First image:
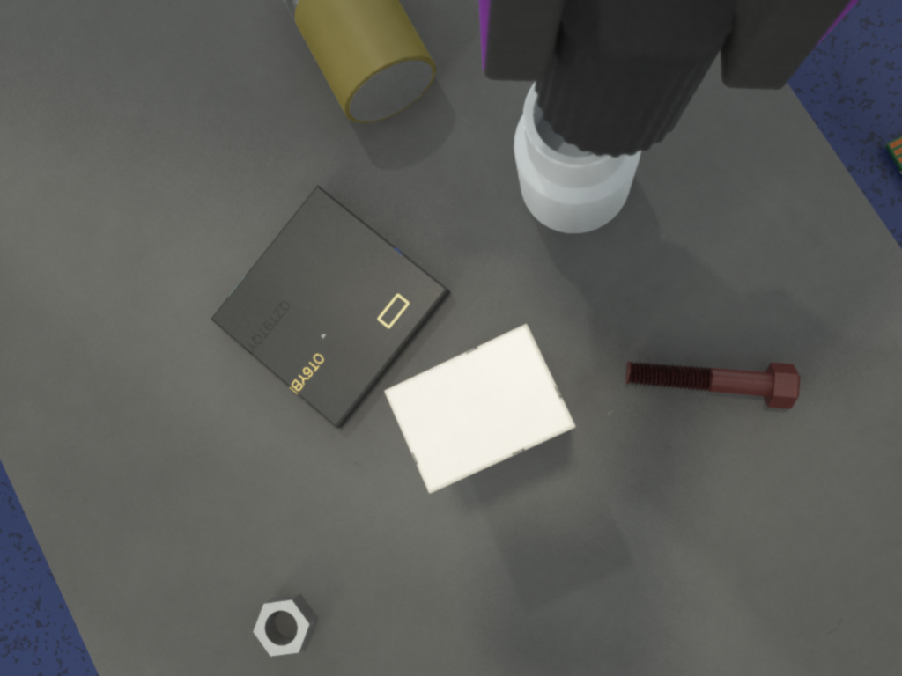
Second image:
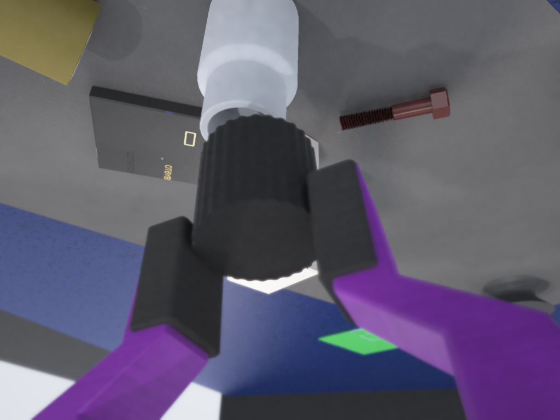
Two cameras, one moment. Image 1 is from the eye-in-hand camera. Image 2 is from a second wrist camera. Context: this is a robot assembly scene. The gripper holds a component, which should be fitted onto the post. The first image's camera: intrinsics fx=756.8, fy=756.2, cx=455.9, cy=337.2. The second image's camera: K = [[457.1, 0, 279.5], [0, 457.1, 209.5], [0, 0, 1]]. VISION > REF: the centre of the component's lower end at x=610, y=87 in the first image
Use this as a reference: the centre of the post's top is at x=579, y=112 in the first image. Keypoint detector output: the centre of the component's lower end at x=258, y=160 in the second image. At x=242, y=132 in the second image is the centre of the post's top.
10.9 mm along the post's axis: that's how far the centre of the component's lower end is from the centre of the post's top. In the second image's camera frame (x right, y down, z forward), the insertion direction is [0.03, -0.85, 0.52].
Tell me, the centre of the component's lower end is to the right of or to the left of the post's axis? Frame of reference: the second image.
Right

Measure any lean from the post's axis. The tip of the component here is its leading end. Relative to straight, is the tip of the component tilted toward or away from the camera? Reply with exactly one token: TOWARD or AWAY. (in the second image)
AWAY

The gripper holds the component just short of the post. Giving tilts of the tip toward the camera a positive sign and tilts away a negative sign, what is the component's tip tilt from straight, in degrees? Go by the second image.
-10.8°

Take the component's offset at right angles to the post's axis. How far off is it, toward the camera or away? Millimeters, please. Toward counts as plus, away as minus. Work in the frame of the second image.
+2.8 mm

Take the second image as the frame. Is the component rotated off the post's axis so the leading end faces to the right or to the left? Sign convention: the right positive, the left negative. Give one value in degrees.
-3.2
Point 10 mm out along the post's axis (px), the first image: x=580, y=91
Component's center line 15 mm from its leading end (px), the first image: x=628, y=38
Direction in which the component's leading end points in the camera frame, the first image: [-0.01, 0.22, 0.98]
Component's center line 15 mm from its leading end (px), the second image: x=259, y=206
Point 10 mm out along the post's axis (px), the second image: x=239, y=163
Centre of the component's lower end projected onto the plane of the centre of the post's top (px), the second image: x=260, y=127
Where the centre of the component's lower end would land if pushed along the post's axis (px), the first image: x=606, y=110
